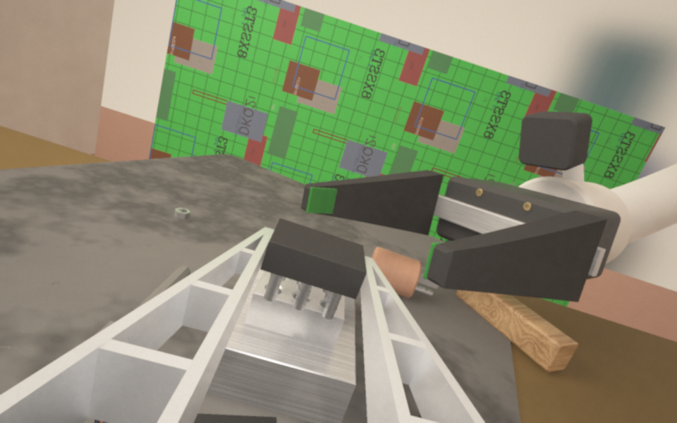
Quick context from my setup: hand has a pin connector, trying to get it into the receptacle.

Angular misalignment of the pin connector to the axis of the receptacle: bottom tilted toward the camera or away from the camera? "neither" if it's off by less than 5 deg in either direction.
neither
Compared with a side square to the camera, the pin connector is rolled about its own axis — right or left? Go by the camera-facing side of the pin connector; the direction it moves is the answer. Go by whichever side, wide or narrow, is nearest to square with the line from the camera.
right
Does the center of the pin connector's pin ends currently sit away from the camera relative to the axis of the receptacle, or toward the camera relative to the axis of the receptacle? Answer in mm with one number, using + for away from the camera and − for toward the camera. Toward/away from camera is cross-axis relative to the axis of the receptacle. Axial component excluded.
-11
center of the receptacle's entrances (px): [303, 289]
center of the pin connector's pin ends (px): [300, 298]
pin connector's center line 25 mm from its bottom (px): [319, 245]
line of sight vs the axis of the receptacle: 61.0 deg
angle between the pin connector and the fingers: 89.3 deg
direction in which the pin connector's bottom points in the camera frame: [-0.33, 0.90, 0.29]
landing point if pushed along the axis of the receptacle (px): [299, 303]
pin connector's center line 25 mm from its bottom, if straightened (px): [317, 244]
